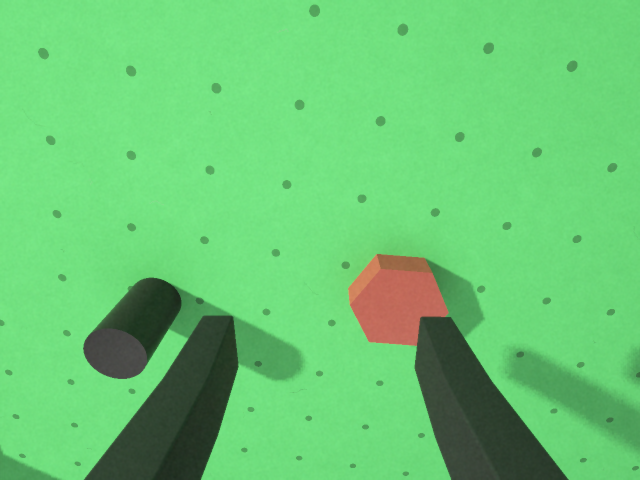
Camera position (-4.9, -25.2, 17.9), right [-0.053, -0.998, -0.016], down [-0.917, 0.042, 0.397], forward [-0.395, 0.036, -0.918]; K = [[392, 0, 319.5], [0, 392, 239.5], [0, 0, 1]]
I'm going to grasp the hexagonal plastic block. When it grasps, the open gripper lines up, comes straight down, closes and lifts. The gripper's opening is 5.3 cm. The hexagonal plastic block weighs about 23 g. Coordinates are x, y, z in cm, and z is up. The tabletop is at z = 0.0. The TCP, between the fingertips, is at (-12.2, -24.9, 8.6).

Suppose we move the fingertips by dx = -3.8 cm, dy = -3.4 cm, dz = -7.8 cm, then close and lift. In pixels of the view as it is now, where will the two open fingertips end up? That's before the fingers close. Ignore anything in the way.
(343, 303) and (447, 303)

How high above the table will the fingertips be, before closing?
0.7 cm

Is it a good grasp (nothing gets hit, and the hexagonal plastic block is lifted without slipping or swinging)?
Yes.

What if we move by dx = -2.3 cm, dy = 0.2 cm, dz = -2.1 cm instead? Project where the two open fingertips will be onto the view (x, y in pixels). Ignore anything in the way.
(251, 356) and (396, 357)

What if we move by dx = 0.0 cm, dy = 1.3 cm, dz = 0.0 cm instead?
(192, 343) and (372, 345)
